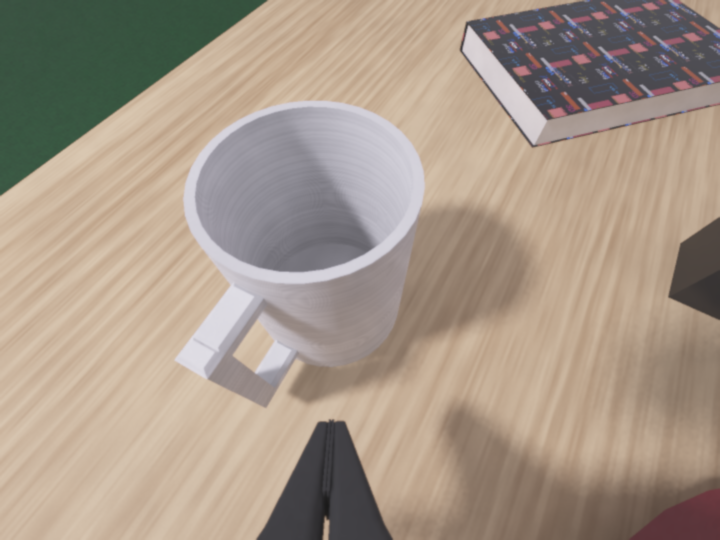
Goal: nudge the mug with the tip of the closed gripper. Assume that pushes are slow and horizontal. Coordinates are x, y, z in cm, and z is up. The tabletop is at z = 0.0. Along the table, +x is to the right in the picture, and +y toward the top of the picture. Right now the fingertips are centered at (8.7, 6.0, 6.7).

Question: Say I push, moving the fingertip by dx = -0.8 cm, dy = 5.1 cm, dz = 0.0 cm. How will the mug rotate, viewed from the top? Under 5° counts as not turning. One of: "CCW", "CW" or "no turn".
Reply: no turn

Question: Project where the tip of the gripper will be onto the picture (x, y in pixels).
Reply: (316, 285)

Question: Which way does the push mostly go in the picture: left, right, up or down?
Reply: up

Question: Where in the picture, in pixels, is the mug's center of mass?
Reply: (316, 272)
